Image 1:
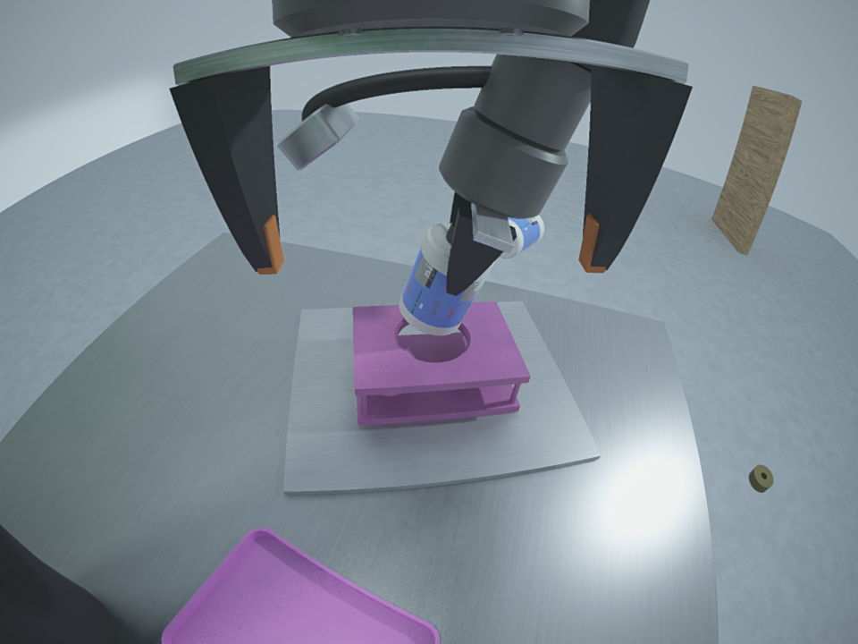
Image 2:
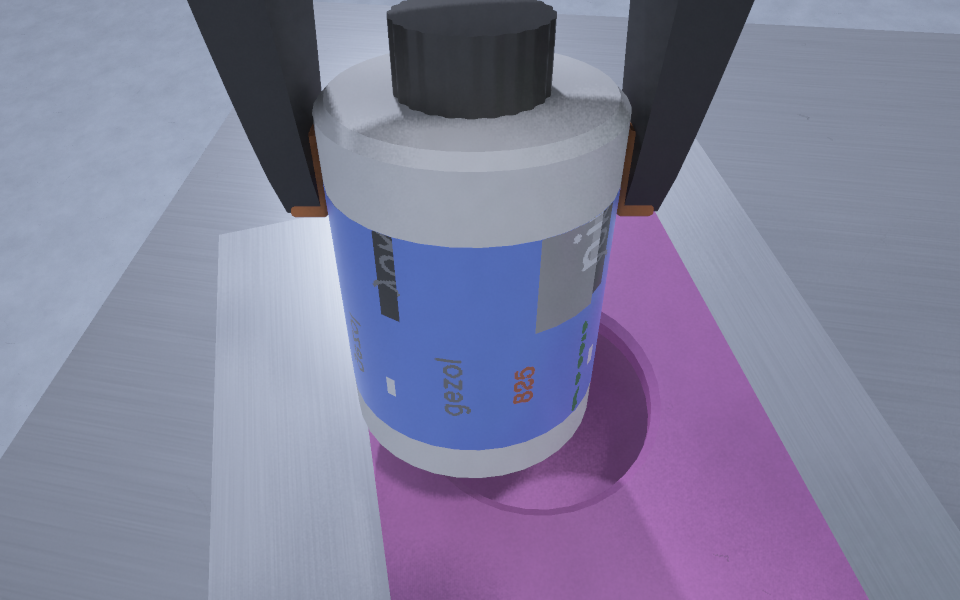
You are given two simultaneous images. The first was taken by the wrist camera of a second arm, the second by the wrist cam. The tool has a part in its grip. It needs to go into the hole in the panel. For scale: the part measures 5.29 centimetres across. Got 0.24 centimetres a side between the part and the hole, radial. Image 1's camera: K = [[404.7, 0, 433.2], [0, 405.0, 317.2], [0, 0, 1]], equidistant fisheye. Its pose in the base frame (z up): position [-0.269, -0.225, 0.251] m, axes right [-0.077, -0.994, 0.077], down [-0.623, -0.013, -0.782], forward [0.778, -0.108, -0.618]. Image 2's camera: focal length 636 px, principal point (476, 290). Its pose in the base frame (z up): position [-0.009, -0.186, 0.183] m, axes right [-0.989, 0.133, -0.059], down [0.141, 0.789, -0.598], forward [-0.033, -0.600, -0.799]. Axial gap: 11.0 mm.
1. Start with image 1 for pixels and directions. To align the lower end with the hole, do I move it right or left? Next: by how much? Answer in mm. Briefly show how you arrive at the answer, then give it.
Lower end at (429, 312), hole at (432, 335)
Gap along the axis ≈ 11.0 mm
Pushed straight in, it lands at (428, 323)
Its miss has a component of 5.4 px left
Scale that way ≈ 1.23 px/mm
Offset = 5.4 / 1.23 = 4.4 mm
Answer: Right, 4.4 mm
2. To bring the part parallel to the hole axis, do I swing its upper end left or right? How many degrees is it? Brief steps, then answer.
Lower end at (429, 312)
30 mm back along its center line: (442, 285)
If it were straight, that would be at (432, 282)
The difference has a component of 10.6 px right
At about 1.3 px/mm, that's 10.6 / 1.3 = 8.2 mm
Its upper end leans asin(8.2 / 30) = 16° that way, so its lower end points left
Answer: Left, 16°
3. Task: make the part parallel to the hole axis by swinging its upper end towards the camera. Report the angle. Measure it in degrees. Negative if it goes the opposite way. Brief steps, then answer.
Lower end at (429, 312)
30 mm back along its center line: (442, 285)
If it were straight, that would be at (432, 282)
The difference has a component of 1.2 px closer to the camera
At about 0.72 px/mm, that's 1.2 / 0.72 = 1.7 mm
Its upper end leans asin(1.7 / 30) = 3° that way, so its lower end points farther from the camera
Answer: -3
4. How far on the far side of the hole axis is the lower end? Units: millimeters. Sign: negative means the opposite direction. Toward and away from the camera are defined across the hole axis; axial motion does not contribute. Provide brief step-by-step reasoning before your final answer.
Image 1: lower end at (429, 312), hole at (432, 335)
Image 2: lower end at (473, 388), hole at (535, 391)
Let g be the gap along the axis, d the offset away from image 1's camera, and s the offset to the right in image 1
s ≈ -4.4 mm
In image 1 it looks 18.1 mm out along the axis: 0.76 g + 0.65 d + 0.01 s = 18.1
In image 2 it looks -14.5 mm across the axis (right is positive): -1.0 d - 0.09 s = -14.5
Solving: g = 11.1 mm, d = 14.9 mm
Answer: 14.9
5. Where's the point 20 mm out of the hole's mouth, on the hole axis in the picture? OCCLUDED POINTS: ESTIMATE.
(434, 316)
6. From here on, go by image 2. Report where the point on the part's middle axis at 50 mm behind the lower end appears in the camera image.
(472, 202)
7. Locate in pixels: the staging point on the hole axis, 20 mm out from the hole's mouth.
(536, 350)
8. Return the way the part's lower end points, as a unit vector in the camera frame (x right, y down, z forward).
[0.00, 0.79, 0.61]
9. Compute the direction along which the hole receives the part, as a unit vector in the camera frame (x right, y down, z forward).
[0.06, 0.60, 0.80]
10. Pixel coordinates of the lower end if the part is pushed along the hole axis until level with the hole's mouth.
(476, 409)
